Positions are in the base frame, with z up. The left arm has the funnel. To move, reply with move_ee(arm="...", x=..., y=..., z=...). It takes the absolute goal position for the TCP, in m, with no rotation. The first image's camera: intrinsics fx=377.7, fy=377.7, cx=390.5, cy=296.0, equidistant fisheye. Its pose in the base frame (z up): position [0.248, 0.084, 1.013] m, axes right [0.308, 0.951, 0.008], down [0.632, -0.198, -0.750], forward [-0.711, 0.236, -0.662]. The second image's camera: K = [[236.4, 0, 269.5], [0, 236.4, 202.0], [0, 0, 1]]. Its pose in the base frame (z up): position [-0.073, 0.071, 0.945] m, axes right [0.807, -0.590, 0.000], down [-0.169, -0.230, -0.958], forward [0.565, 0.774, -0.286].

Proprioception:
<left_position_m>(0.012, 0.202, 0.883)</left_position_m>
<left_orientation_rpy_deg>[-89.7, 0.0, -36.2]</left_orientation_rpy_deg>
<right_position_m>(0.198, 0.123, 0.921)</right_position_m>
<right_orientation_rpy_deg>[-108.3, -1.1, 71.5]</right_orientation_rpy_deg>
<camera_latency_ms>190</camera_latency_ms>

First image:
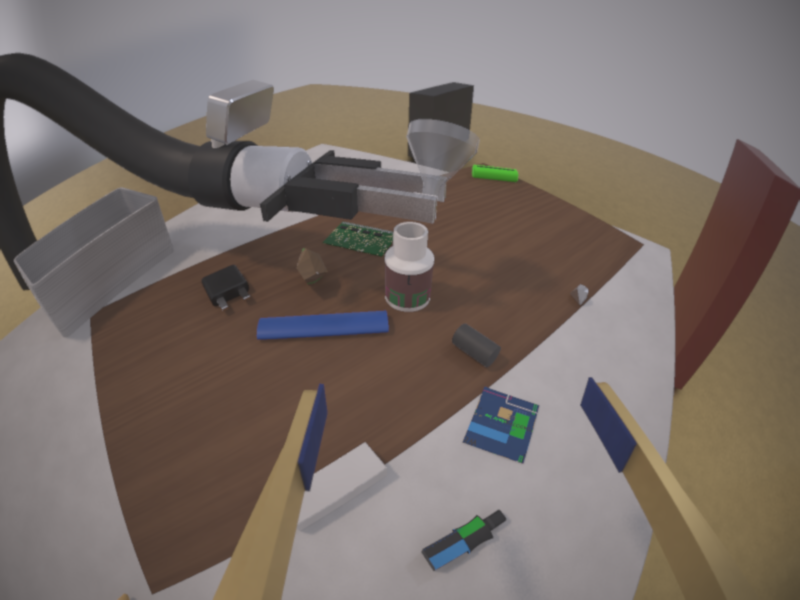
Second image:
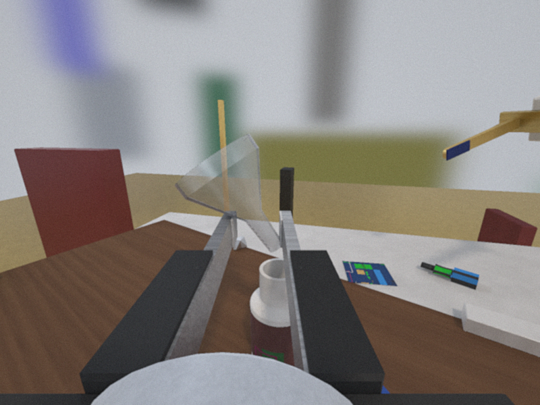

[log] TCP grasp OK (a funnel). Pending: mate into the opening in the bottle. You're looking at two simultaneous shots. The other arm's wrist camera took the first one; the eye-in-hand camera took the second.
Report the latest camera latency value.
190 ms

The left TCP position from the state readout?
(0.012, 0.202, 0.883)

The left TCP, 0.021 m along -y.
move_ee(arm="left", x=0.012, y=0.181, z=0.883)
